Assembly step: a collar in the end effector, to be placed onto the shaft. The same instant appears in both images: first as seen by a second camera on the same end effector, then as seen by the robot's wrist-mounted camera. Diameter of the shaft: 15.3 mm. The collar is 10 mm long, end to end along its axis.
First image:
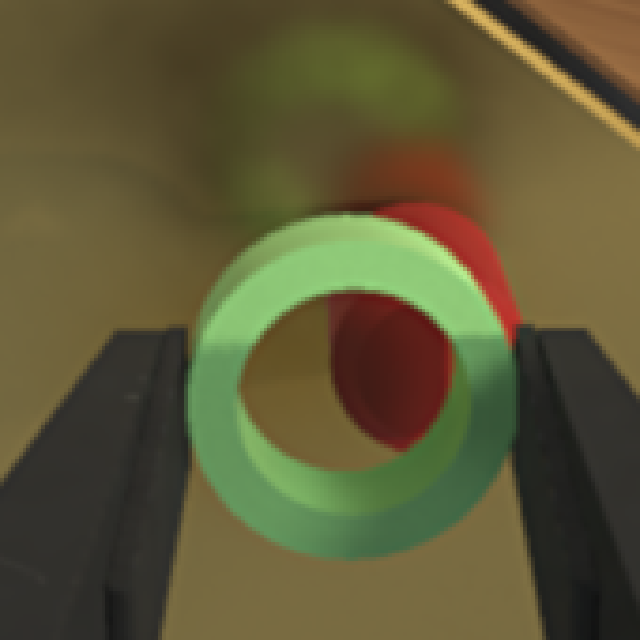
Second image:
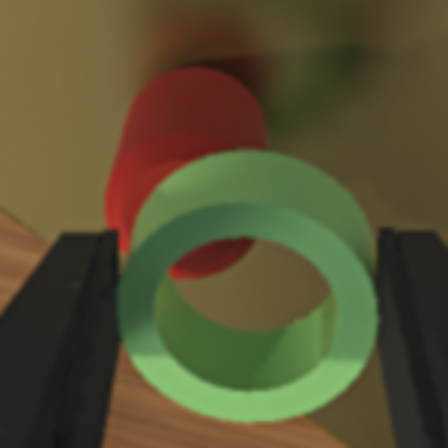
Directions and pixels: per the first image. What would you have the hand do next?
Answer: Tilt the collar's back end 3° left and 4° farther from the camera, pivoting on its leading end. Shift the collar 6.3 mm right and 3.0 mm farther from the camera. Then push it straight on.
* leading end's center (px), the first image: (344, 366)
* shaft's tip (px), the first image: (432, 371)
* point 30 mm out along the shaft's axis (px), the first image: (467, 542)
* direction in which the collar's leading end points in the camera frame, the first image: [-0.04, -0.19, 0.98]
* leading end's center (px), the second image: (252, 258)
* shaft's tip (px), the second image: (182, 216)
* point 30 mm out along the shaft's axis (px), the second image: (156, 383)
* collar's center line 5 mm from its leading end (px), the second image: (249, 287)
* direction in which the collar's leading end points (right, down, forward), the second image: [0.09, -0.46, 0.88]
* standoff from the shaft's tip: 4.5 mm
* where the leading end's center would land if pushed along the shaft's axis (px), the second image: (253, 237)
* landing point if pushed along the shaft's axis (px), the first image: (343, 346)
